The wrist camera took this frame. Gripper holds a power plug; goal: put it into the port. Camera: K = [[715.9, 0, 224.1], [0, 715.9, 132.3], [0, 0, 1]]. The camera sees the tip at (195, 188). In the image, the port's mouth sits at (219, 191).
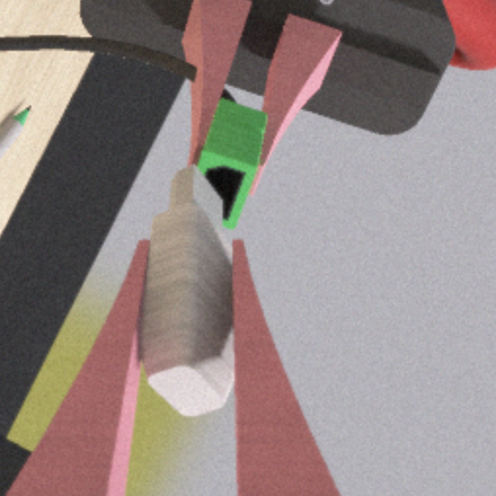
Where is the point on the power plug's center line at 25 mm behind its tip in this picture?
(191, 271)

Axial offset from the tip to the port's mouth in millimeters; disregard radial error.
1.6 mm

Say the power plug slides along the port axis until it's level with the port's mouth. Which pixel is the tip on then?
(196, 184)

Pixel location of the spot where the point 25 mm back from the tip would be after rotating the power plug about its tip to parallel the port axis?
(172, 257)

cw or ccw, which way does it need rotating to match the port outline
cw

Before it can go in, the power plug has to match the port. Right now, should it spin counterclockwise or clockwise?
clockwise

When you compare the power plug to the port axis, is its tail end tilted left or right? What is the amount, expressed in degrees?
10° right

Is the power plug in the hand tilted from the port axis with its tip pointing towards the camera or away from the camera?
towards

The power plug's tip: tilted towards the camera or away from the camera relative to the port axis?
towards
